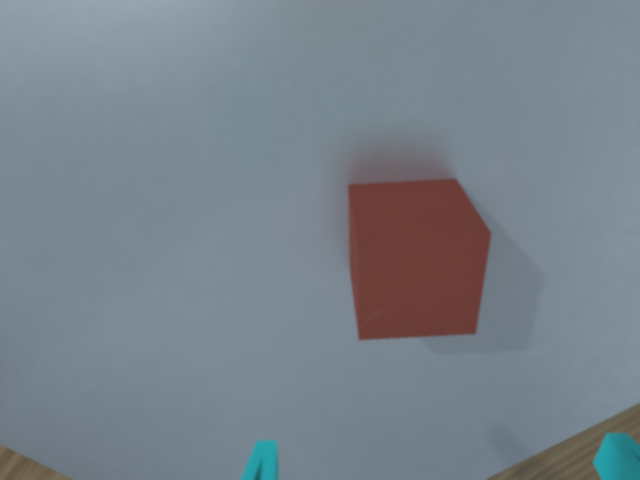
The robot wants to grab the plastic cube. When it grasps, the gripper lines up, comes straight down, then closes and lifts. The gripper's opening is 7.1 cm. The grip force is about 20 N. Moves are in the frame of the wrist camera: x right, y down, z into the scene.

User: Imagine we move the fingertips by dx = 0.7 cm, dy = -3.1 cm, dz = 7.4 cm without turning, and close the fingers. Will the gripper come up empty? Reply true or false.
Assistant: false

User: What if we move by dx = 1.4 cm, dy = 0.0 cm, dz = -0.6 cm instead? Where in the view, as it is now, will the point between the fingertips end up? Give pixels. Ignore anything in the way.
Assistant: (515, 464)

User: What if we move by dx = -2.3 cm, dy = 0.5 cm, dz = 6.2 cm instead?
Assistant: (330, 388)

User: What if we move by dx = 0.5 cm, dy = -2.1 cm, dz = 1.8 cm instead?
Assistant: (441, 339)

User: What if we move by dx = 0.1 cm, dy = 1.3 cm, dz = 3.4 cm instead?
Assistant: (415, 446)
